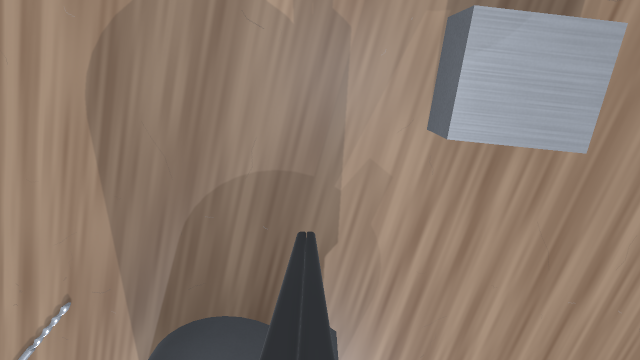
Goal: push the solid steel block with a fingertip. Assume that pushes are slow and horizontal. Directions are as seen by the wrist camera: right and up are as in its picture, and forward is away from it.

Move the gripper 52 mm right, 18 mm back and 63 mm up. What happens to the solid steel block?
It slides, and turns clockwise by about 15° (seen from above).

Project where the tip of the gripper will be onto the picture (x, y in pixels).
(458, 56)

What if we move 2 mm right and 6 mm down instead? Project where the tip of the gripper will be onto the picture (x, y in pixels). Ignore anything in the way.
(310, 250)

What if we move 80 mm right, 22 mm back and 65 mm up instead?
(553, 45)

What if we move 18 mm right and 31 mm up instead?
(354, 154)

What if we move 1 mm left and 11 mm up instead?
(304, 208)
